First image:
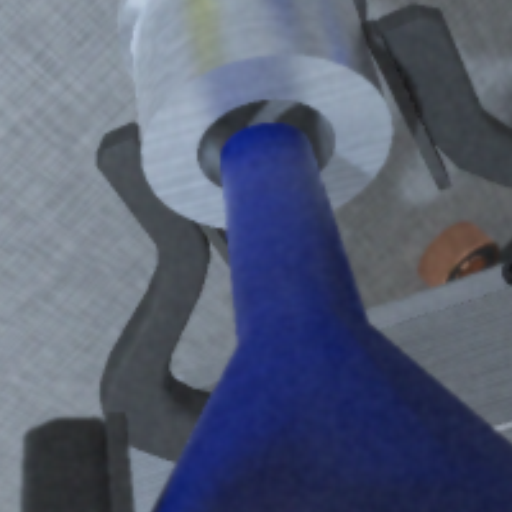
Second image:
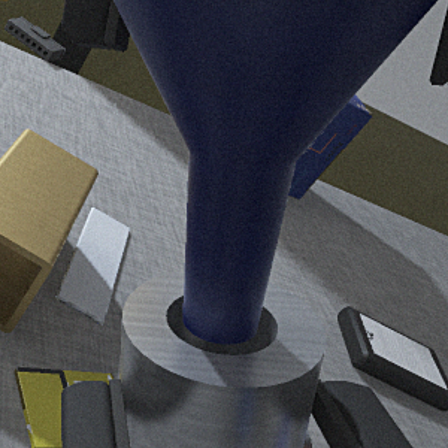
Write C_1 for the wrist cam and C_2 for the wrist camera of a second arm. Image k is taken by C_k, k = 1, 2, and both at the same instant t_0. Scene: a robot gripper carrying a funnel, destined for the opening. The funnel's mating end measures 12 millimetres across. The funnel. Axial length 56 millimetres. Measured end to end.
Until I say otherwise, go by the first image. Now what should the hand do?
It's lined up and straight, so slide it straight in.
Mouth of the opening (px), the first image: (266, 149)
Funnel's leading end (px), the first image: (265, 155)
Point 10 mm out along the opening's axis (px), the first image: (280, 221)
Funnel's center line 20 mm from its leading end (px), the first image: (297, 309)
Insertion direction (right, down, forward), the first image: [-0.02, -0.70, 0.72]
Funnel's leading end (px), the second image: (219, 321)
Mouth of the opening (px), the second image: (221, 320)
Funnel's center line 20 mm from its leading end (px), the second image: (238, 182)
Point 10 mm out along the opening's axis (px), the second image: (229, 255)
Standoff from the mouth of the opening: 0 mm
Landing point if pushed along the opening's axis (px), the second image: (219, 323)
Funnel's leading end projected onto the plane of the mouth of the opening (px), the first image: (265, 154)
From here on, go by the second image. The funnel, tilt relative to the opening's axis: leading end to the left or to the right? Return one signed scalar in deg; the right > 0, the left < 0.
-0.2
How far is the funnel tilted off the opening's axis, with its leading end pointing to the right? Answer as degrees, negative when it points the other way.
-0.2
